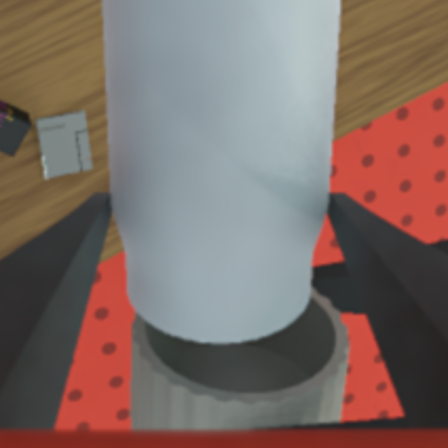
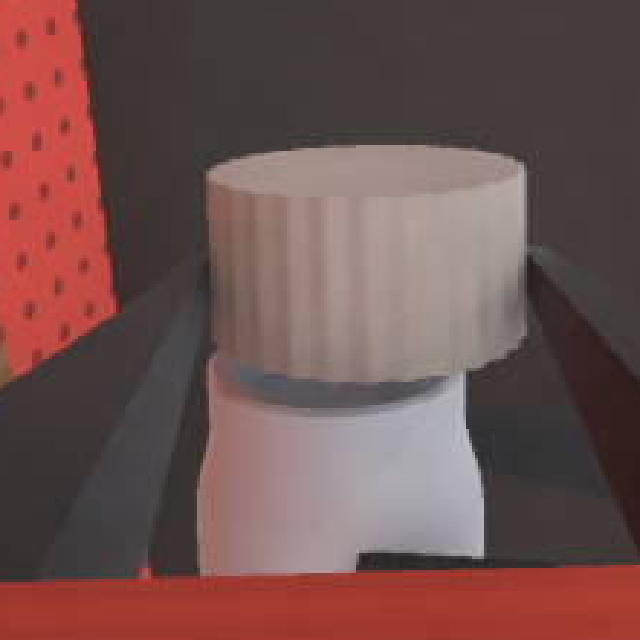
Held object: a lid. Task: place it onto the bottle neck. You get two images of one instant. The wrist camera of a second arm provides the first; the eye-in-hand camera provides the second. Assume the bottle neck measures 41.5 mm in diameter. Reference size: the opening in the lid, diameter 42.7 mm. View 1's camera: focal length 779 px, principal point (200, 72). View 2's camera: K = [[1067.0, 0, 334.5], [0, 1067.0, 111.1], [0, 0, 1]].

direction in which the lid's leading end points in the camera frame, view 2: [0.03, 0.99, 0.11]
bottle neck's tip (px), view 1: (218, 286)

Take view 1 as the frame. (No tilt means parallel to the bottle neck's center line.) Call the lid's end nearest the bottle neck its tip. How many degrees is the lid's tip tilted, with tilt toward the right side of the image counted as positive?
2°

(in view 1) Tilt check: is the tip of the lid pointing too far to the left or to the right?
right
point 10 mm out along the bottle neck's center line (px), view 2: (333, 296)
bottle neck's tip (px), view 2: (335, 356)
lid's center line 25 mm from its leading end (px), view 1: (233, 415)
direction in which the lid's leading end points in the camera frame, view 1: [0.04, -0.95, -0.32]
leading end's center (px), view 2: (368, 326)
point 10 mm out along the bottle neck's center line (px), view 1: (218, 323)
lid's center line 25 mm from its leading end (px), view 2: (364, 168)
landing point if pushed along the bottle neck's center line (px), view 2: (369, 367)
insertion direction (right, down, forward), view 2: [0.03, 0.99, 0.16]
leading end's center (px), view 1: (240, 325)

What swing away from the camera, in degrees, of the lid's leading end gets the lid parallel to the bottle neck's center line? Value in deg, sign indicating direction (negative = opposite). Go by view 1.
0
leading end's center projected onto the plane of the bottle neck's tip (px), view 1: (240, 300)

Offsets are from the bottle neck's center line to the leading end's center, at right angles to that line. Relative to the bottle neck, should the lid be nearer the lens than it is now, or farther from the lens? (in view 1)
Farther

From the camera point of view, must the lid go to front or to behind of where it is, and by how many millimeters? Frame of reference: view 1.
To behind, 5.1 mm
